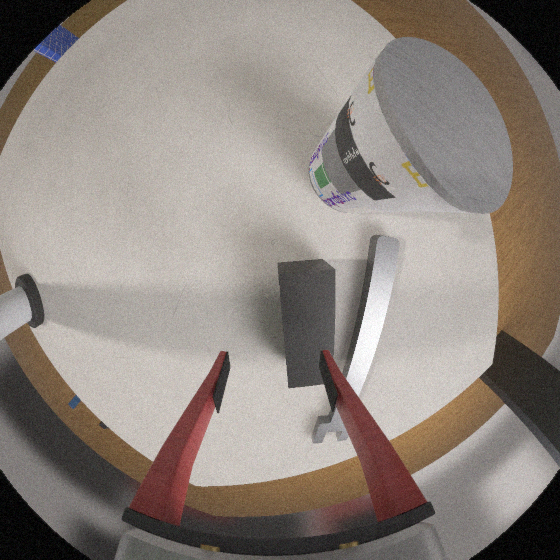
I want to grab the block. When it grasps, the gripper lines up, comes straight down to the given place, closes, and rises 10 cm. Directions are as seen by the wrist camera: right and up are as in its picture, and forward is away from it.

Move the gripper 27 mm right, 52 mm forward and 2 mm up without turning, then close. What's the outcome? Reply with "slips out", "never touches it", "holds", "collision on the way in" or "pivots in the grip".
holds

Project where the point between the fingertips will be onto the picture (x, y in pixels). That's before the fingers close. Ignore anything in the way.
(307, 335)
